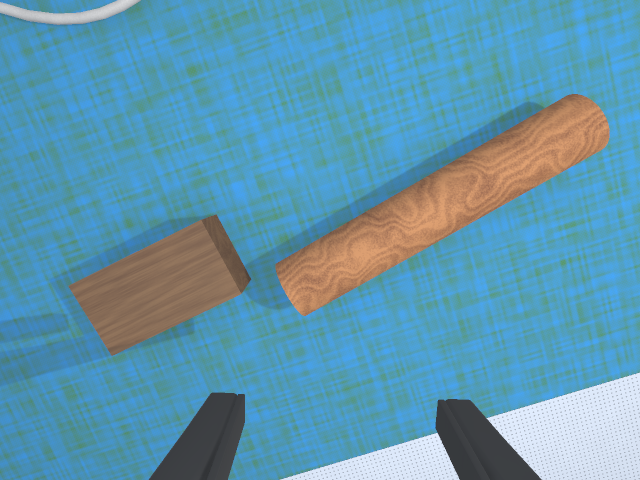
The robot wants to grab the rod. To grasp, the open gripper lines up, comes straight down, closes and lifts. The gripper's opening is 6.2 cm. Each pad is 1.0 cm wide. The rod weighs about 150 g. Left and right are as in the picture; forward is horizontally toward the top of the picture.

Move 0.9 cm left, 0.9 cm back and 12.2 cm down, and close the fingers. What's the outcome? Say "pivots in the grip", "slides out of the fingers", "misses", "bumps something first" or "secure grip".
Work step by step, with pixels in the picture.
Open fingertips: (268, 305) and (363, 308)
Their height above the table: 2.5 cm
Way in: clear.
The fingers overlap it by 1.4 cm from their tips.
They meet a corner or a slope.
That's too steep for friction to hold.
Answer: slides out of the fingers

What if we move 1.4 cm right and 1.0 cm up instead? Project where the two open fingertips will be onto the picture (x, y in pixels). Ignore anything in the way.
(286, 428) and (493, 434)

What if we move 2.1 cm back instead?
(247, 464) and (432, 469)
